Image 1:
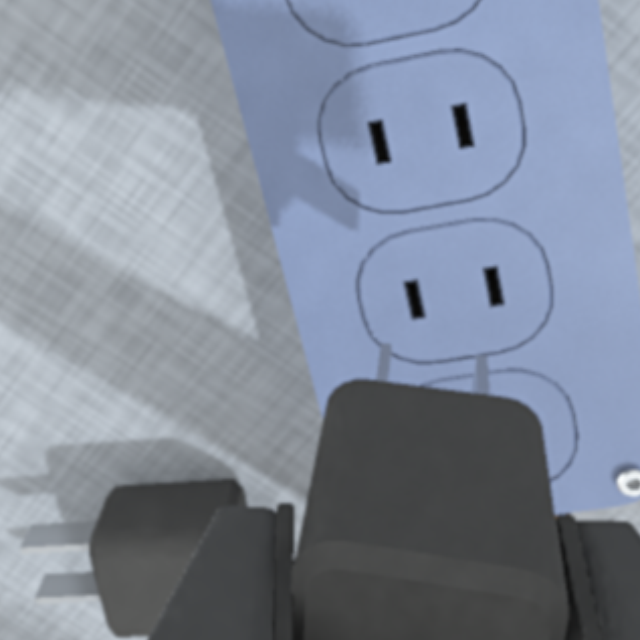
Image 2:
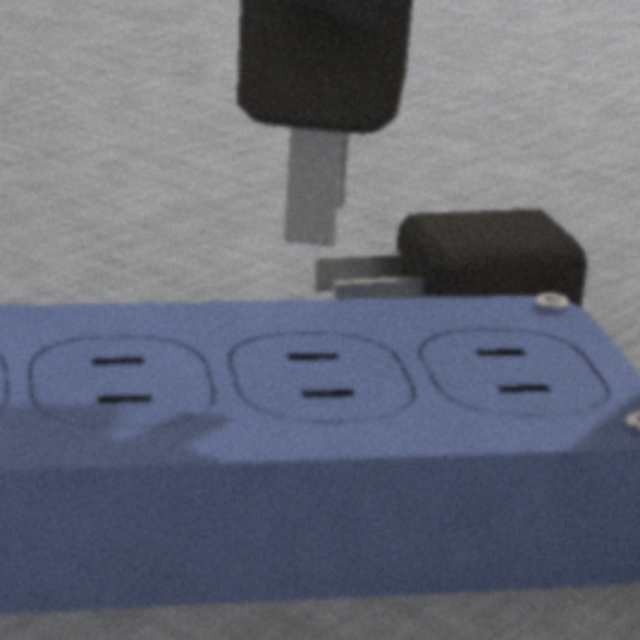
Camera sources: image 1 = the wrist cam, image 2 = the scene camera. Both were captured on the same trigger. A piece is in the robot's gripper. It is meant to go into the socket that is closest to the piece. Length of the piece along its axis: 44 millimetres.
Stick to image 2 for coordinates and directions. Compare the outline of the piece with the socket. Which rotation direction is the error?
Clockwise

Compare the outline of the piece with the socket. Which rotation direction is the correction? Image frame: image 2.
Counterclockwise

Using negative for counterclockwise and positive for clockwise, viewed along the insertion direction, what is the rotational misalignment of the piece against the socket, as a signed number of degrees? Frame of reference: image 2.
+16°

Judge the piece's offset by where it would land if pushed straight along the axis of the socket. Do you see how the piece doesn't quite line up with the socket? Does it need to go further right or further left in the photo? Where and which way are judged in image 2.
It needs to go further right.

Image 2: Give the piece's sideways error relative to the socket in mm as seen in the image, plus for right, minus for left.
-1.8 mm

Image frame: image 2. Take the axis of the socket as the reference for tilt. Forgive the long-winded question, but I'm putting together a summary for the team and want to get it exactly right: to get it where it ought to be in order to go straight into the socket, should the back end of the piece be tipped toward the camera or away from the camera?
Away

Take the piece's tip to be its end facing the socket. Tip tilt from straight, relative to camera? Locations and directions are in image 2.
5° away from the camera.

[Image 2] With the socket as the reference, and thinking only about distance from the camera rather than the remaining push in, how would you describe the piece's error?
Closer to the camera than the target

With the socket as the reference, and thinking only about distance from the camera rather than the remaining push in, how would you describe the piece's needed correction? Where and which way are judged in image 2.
Further from the camera

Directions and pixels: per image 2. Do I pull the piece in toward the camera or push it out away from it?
Push it out away from the camera, 4.9 mm.
